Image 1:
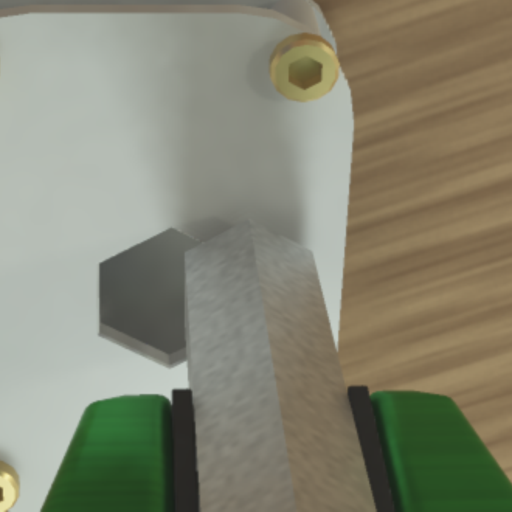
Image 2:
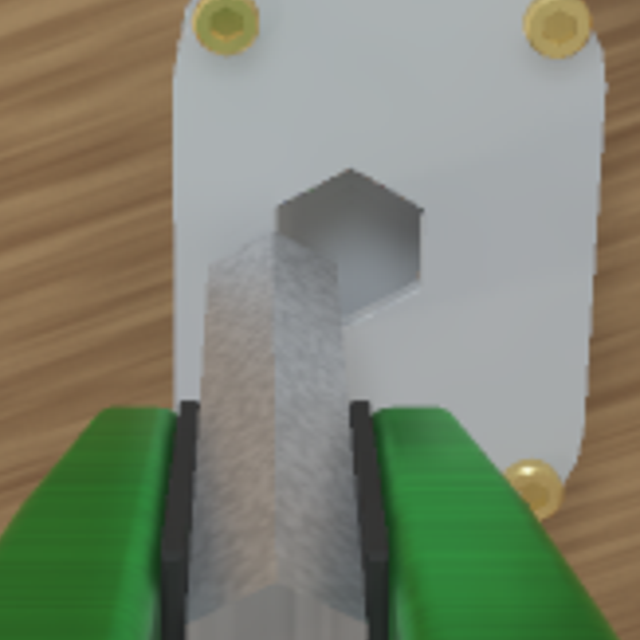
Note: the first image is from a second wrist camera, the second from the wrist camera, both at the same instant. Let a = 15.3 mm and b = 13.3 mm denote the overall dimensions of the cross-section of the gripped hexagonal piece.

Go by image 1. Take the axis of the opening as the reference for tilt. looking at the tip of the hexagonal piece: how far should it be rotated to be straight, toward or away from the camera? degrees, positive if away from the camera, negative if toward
-5°
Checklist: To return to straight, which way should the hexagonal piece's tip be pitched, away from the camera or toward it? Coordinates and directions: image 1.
The tip should be pitched 5° toward the camera.
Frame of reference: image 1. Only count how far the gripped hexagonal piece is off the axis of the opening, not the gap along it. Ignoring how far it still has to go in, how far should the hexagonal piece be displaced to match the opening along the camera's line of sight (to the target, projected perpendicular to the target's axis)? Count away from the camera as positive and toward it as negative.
+3.2 mm
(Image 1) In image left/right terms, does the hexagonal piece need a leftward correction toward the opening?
Yes
